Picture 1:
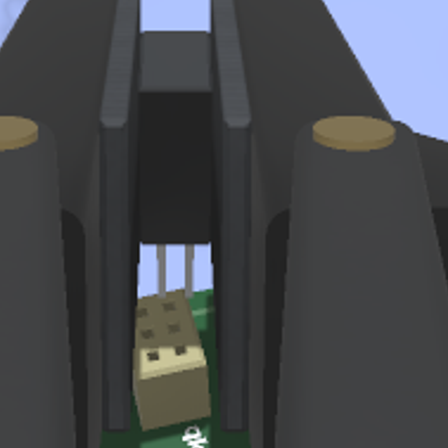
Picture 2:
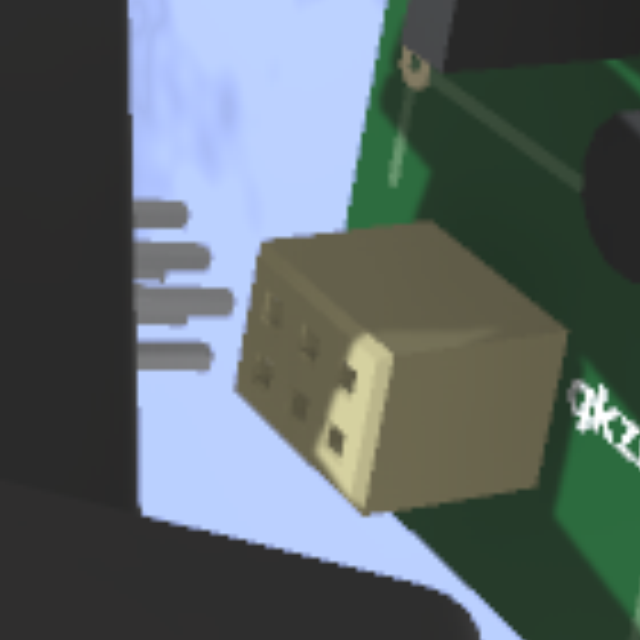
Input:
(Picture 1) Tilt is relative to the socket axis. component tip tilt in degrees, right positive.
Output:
-4
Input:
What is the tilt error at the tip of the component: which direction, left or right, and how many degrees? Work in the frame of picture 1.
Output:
Left, 4°
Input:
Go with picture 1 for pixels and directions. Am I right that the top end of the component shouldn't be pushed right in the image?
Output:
Yes
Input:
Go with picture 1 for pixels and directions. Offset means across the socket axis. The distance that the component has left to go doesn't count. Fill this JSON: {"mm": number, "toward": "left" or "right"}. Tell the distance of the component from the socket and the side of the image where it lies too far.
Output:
{"mm": 1.9, "toward": "right"}
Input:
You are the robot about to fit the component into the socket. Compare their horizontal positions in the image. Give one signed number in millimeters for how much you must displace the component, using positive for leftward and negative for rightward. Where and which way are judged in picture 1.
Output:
+1.9 mm
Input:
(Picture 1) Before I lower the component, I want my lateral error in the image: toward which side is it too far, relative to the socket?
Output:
The right.
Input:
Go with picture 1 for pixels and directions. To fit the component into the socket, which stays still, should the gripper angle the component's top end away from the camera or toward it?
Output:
Angle the top end 8 degrees toward the camera.
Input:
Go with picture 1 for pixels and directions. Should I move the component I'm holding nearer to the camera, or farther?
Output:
I should move it nearer.
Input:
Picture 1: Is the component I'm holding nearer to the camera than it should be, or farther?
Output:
It's farther than it should be.
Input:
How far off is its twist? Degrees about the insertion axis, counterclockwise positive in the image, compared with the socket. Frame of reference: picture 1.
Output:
-12
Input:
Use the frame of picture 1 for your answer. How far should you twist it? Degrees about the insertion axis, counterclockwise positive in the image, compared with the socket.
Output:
+12
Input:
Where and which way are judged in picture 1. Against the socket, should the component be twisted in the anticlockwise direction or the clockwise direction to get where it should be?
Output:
anticlockwise
